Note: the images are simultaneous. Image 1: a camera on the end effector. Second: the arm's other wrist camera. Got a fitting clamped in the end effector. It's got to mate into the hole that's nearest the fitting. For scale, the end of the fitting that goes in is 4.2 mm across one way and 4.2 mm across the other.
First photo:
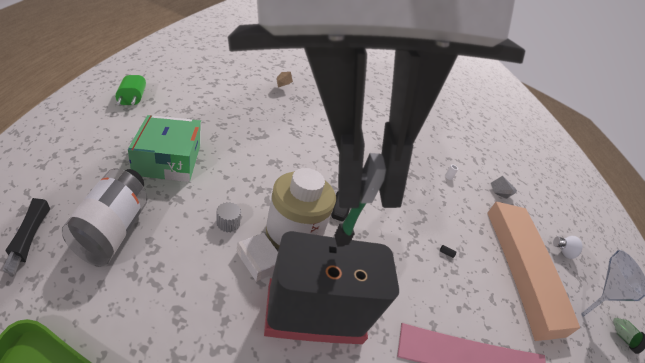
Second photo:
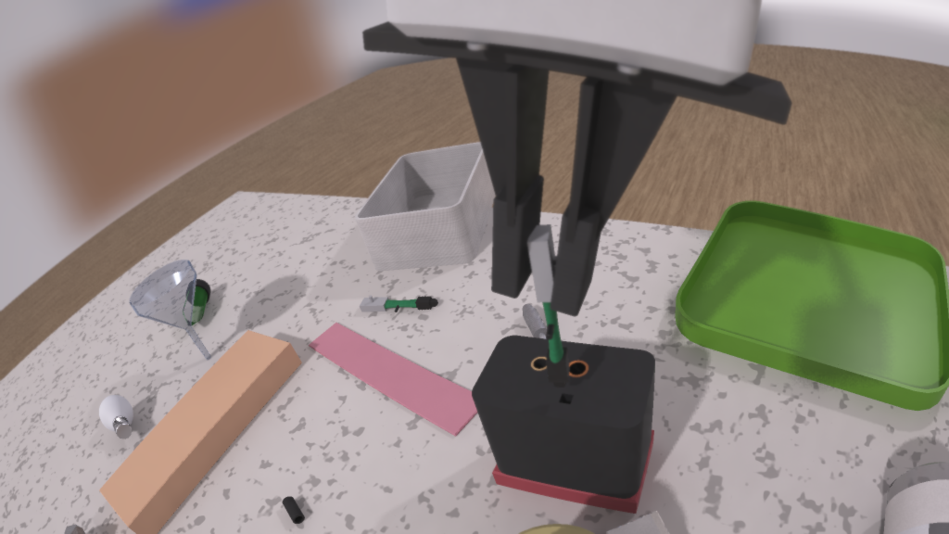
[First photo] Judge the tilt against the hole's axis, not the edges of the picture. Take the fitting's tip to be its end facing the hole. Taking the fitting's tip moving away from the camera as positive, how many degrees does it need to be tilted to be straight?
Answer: -3.2°
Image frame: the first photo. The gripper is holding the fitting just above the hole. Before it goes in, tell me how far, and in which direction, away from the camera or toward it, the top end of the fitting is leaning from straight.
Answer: 3.2 degrees, toward the camera
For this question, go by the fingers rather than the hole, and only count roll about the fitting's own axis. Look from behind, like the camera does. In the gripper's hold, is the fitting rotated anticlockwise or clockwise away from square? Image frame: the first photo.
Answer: It's rotated anticlockwise by 11.9 degrees.
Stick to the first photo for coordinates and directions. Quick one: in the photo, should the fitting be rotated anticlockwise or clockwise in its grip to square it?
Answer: It should be rotated clockwise in its grip.
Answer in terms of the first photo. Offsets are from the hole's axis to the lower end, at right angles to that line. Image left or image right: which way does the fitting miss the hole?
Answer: Image right
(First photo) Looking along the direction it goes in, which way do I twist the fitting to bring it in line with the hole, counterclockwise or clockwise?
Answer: Twist it 11.8° clockwise.
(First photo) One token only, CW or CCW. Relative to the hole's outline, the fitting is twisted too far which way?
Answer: CCW
